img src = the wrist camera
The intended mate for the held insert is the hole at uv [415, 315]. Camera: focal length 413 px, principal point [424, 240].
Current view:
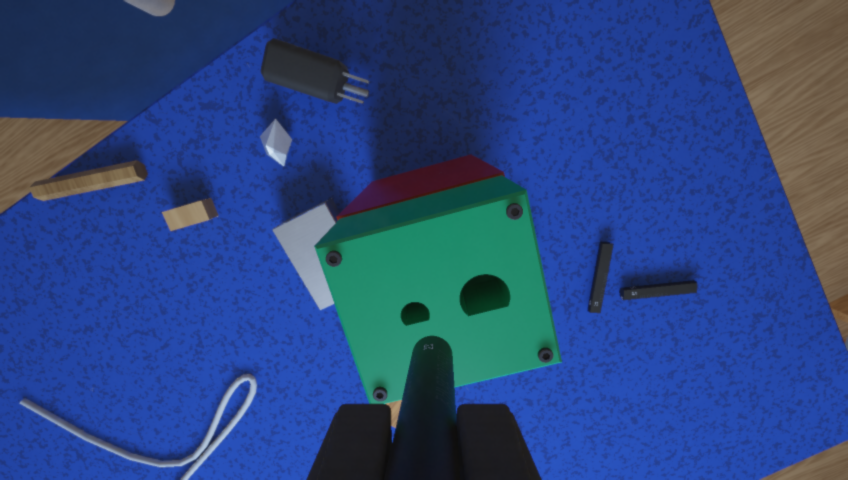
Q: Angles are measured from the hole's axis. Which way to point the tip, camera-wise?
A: Toward the camera.
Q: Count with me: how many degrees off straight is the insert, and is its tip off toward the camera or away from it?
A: 10.7 degrees, away from the camera.
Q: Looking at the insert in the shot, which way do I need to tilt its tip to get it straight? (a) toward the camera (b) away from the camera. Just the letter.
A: a
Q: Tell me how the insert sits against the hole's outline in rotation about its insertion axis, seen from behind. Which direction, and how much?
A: Clockwise, 15.1 degrees
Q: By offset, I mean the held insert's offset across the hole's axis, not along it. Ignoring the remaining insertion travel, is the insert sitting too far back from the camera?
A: No.
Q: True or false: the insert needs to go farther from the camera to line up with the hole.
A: True
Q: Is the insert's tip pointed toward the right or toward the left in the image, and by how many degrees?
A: Toward the right, 2.8°
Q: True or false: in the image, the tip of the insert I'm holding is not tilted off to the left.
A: True
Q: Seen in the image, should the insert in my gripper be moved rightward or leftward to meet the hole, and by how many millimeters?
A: Leftward, 4.9 mm
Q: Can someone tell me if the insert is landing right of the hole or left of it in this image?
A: It's landing right of it.
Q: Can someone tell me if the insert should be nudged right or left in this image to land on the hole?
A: It should be nudged left.
